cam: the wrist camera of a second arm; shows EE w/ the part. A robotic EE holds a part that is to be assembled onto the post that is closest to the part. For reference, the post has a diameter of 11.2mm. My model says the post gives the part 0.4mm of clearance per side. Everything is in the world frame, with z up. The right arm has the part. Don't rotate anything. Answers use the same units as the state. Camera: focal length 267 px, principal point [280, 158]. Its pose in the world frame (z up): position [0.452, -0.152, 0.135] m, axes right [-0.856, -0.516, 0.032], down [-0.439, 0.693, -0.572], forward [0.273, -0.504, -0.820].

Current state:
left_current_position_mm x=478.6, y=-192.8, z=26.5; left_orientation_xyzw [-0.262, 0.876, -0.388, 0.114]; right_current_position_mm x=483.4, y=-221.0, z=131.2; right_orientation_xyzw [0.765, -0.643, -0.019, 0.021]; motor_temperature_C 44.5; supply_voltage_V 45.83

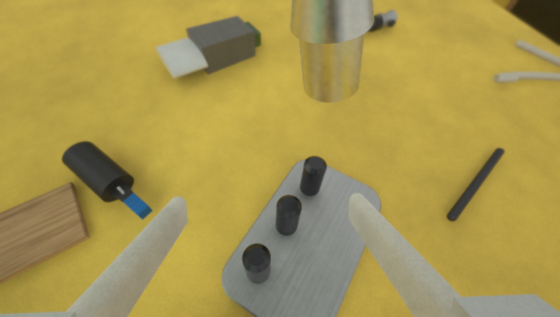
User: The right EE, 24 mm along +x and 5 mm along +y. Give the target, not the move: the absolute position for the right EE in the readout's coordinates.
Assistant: x=507.4, y=-216.0, z=131.2
